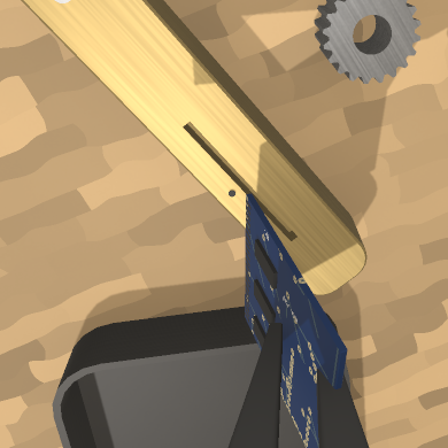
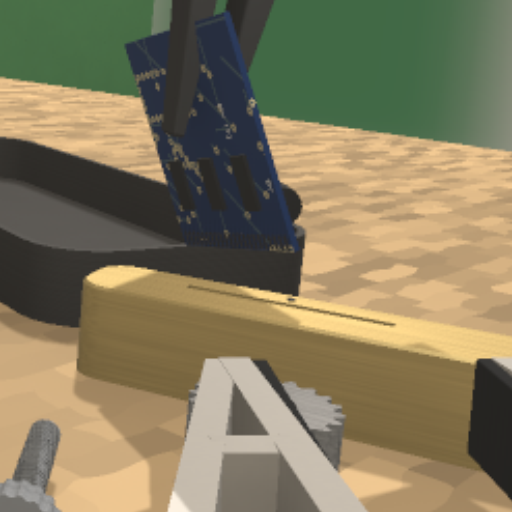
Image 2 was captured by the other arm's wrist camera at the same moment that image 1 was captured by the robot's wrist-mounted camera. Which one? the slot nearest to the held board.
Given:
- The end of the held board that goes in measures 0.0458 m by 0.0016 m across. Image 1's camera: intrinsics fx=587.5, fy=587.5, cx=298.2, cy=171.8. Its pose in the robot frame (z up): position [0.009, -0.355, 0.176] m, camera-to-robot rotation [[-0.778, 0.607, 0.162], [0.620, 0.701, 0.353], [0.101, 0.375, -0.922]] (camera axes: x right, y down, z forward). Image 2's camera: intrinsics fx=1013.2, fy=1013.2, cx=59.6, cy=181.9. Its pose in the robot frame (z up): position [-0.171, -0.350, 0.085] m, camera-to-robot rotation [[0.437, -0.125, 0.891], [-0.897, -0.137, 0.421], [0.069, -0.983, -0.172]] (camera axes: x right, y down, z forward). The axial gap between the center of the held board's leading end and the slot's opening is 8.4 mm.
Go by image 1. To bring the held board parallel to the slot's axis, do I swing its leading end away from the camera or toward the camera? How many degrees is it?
13° away
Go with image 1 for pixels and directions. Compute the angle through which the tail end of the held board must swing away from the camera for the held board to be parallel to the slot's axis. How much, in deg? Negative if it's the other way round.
-13
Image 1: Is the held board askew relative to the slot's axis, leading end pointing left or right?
left
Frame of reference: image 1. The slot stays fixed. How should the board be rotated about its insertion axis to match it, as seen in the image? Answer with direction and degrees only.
counterclockwise 39 degrees
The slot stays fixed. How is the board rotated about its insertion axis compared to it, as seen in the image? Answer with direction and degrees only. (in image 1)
clockwise 39 degrees
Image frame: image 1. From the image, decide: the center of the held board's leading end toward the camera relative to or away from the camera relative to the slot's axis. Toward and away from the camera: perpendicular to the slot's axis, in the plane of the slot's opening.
away
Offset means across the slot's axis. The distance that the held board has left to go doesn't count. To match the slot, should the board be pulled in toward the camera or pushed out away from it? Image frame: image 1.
Pulled in
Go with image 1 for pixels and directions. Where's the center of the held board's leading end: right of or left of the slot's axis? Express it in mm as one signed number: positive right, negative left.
0.5
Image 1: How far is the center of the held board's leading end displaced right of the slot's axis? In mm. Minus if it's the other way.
0.5
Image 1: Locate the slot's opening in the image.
[243, 184]
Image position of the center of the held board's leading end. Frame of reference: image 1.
[247, 259]
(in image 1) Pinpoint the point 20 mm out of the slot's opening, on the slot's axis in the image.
[244, 215]
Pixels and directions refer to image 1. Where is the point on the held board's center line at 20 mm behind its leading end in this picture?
[273, 308]
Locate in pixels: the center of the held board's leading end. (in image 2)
[238, 247]
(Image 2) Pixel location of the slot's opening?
[286, 304]
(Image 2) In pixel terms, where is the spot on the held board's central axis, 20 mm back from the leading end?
[214, 168]
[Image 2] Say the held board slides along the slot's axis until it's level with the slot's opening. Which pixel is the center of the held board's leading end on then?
[234, 281]
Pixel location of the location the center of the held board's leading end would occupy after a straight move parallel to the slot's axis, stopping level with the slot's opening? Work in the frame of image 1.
[247, 244]
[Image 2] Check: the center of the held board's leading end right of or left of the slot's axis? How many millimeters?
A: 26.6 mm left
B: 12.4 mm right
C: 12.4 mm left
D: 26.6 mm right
C
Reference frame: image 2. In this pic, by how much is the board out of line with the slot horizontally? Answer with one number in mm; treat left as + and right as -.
+12.4 mm
